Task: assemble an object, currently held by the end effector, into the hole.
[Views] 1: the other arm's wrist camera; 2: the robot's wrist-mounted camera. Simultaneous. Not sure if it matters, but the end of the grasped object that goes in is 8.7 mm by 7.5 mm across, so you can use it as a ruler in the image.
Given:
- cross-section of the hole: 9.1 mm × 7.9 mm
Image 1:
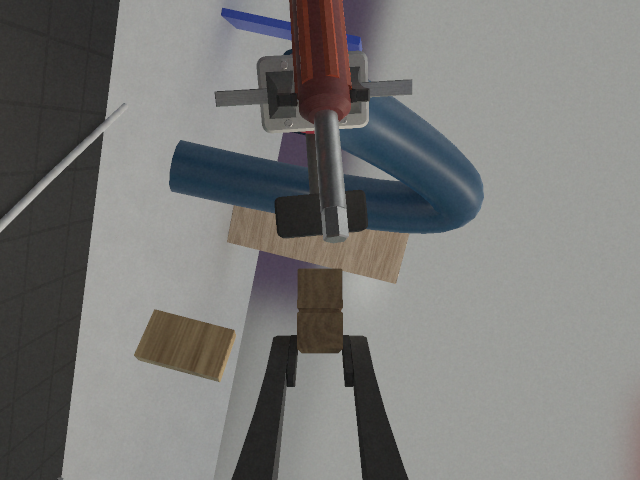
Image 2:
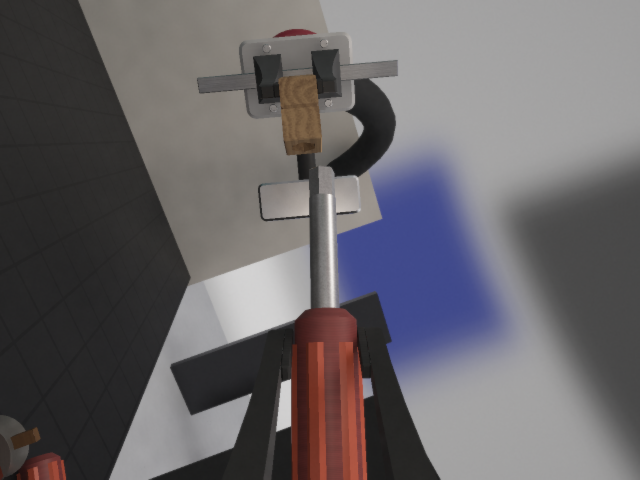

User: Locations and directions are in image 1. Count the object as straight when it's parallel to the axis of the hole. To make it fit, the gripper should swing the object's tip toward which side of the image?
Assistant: Left

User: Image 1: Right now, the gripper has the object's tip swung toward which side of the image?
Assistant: Right

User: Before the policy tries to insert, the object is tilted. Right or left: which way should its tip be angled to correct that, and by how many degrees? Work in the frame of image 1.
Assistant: Left, 4 degrees

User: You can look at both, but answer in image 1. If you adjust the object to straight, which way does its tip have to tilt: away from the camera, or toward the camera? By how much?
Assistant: Away from the camera, 6 degrees

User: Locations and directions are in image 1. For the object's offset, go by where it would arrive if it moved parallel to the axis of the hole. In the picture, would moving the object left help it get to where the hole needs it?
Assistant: Yes

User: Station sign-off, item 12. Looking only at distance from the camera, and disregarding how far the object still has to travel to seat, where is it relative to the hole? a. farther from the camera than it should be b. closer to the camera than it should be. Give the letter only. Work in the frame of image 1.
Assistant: a

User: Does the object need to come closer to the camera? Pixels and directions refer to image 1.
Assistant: Yes.

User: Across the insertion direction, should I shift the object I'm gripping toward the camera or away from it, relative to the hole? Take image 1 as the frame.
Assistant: I should shift it toward the camera.
